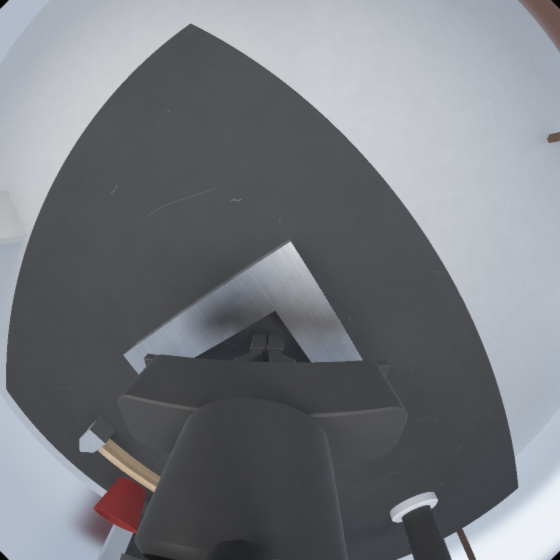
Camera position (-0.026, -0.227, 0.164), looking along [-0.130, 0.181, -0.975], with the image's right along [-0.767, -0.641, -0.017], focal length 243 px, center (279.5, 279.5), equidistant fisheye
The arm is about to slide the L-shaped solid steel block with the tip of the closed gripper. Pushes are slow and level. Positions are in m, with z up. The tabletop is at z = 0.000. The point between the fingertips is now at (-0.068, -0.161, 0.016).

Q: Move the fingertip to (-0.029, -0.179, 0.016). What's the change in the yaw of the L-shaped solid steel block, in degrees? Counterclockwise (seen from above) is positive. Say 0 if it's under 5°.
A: 0

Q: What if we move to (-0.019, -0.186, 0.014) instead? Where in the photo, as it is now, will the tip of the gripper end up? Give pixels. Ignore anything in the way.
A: (234, 266)

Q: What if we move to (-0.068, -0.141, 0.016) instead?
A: (251, 359)
